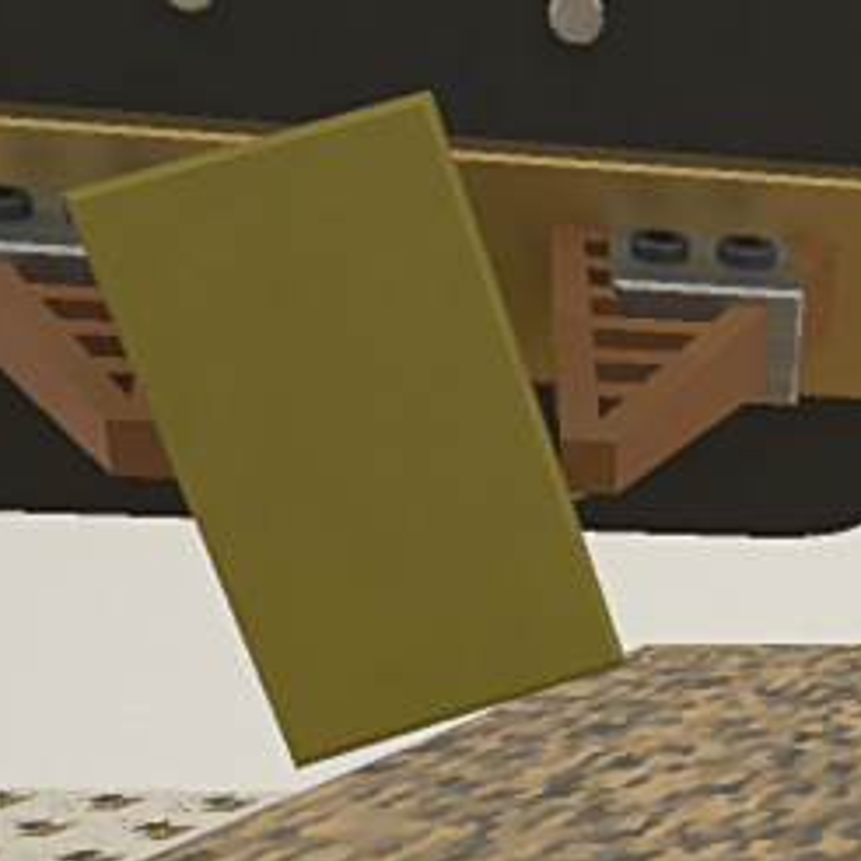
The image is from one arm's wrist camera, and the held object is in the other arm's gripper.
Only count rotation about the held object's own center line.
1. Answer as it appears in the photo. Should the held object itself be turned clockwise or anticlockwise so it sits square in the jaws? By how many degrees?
19° clockwise
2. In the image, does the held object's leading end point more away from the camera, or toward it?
toward
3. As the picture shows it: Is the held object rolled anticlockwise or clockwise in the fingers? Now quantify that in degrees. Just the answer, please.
19° anticlockwise
